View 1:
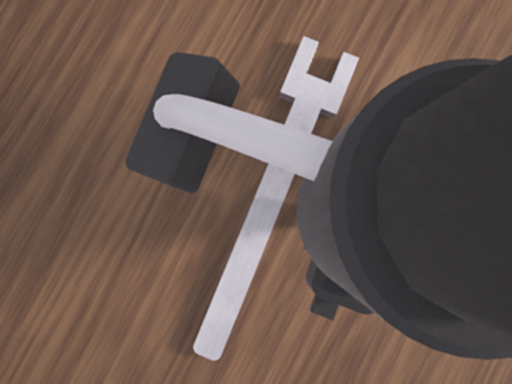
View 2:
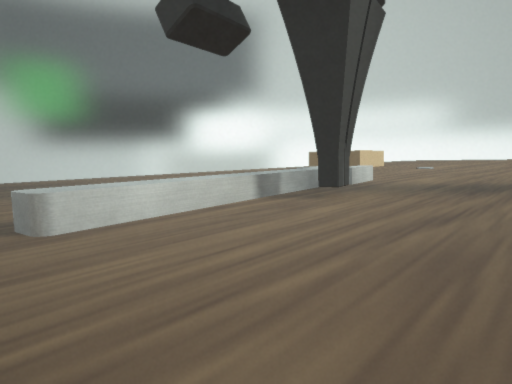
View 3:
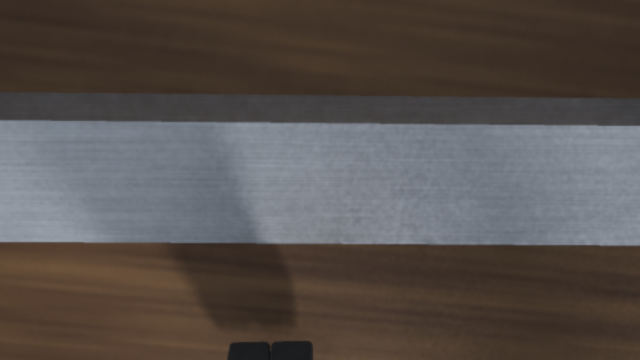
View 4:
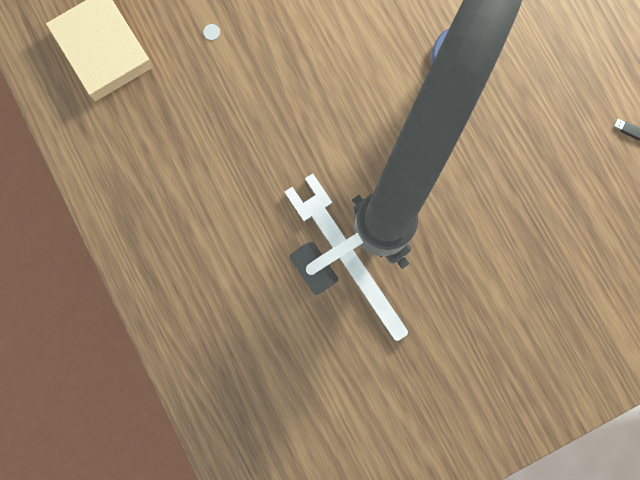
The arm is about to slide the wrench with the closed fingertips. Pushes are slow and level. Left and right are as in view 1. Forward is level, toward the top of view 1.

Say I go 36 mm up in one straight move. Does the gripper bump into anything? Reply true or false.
false
